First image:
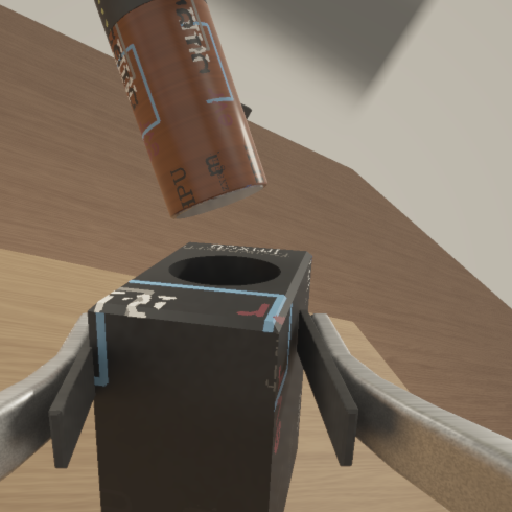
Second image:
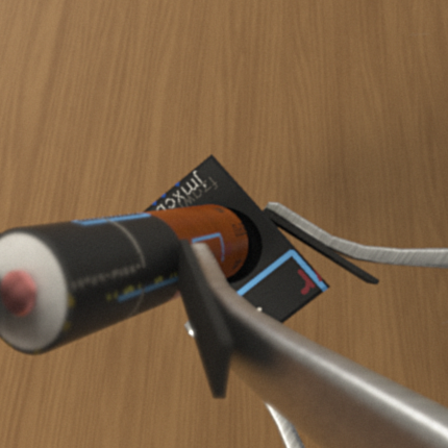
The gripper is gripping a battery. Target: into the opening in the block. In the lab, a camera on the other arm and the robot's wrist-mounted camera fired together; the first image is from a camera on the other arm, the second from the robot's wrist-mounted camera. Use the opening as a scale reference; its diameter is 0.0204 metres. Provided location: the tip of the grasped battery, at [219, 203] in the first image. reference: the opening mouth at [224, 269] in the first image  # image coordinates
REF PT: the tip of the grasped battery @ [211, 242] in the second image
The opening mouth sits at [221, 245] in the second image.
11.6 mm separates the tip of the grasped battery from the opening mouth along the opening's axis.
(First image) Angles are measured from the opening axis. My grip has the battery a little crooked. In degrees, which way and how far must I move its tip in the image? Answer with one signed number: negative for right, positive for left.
20°
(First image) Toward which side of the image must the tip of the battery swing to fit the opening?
Left
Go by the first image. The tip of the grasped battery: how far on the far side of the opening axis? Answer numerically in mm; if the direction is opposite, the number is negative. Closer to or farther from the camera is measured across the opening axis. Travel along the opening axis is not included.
2.2
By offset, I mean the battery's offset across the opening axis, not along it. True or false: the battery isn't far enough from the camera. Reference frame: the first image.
False
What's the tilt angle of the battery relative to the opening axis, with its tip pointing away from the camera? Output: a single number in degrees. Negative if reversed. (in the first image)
-15
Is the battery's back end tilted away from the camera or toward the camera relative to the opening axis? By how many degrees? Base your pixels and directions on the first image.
away, 15°
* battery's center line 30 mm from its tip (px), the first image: [162, 38]
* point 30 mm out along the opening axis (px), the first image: [228, 91]
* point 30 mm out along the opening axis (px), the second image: [222, 240]
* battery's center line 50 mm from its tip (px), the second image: [85, 275]
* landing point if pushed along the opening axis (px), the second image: [212, 244]
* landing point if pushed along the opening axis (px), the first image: [218, 265]
